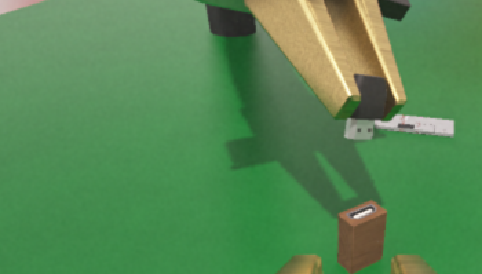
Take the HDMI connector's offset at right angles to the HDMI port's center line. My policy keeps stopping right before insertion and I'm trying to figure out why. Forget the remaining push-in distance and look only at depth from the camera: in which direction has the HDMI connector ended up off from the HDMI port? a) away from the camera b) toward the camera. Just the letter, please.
a
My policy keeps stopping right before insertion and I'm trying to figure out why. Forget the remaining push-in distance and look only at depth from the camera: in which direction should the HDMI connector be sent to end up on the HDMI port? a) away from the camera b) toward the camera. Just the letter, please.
b
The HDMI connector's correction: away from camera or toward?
Toward the camera.
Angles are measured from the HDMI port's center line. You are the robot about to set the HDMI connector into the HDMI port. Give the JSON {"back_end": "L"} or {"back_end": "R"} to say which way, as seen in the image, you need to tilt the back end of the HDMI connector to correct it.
{"back_end": "L"}
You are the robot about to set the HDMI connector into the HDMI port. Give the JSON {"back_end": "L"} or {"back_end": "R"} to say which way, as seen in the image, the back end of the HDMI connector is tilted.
{"back_end": "R"}
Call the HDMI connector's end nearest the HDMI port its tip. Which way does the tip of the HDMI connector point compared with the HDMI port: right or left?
Left
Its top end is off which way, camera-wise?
Away from the camera.
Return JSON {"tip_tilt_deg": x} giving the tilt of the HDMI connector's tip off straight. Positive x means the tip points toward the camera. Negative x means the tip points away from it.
{"tip_tilt_deg": 14}
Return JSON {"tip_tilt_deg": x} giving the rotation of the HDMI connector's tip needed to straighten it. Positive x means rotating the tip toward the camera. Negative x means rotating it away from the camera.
{"tip_tilt_deg": -14}
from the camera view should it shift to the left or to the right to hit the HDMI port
to the right
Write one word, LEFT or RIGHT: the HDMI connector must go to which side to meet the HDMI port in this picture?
RIGHT
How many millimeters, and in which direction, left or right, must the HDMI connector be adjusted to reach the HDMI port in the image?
3.4 mm, right
